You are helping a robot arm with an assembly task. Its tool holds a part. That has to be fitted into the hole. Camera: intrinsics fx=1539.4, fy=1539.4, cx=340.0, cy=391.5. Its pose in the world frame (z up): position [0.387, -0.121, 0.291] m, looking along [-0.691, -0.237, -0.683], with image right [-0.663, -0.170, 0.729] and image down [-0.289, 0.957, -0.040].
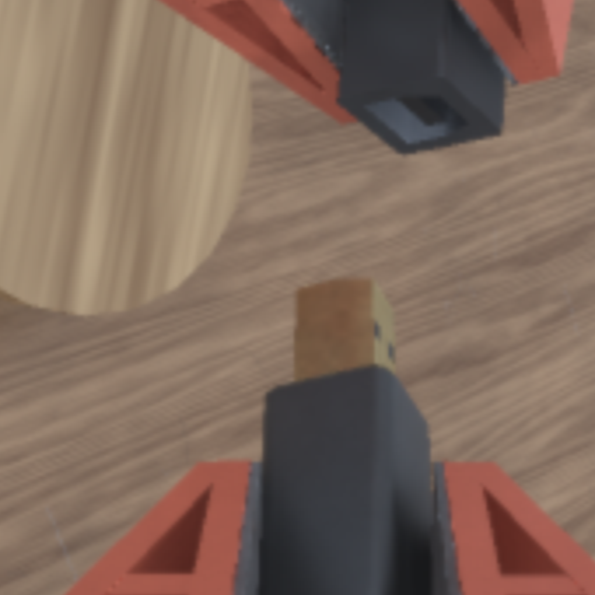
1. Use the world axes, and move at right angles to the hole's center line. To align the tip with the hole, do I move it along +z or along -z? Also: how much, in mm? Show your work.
Move right ≈ 5.3 mm, along [-0.68, -0.07, 0.73]
Move to the far side ≈ 2.8 mm, along [-0.74, 0.07, -0.67]
z: 5.3 × 0.73 + 2.8 × -0.67 = 2.0 mm
=> 2.0 mm +z
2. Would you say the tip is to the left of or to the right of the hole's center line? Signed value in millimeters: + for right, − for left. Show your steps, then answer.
Tip at (347, 301), hole at (420, 117)
Gap along the axis ≈ 21.6 mm
Pushed straight in, it lands at (368, 99)
Its miss has a component of 53.2 px left
Scale that way ≈ 9.99 px/mm
Offset = 53.2 / 9.99 = 5.3 mm
=> -5.3
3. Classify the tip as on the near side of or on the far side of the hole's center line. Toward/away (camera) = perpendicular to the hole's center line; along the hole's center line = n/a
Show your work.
Tip at (347, 301), hole at (420, 117)
Gap along the axis ≈ 21.6 mm
Pushed straight in, it lands at (368, 99)
Its miss has a component of 13.4 px to the near side
Scale that way ≈ 4.81 px/mm
Offset = 13.4 / 4.81 = 2.8 mm
=> near side
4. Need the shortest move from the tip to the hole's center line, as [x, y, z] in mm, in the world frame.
[-5.7, -0.2, 2.0]
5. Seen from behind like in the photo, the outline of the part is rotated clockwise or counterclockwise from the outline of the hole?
clockwise
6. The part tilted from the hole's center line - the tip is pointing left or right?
left
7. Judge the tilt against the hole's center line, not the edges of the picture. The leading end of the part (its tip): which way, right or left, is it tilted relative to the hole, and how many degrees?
Left, 5°
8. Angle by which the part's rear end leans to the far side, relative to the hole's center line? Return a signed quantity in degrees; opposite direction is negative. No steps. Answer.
-16
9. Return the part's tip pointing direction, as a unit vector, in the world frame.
[-0.14, -0.93, -0.34]
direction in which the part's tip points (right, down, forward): [0.00, -0.83, 0.55]
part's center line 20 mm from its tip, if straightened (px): (327, 506)
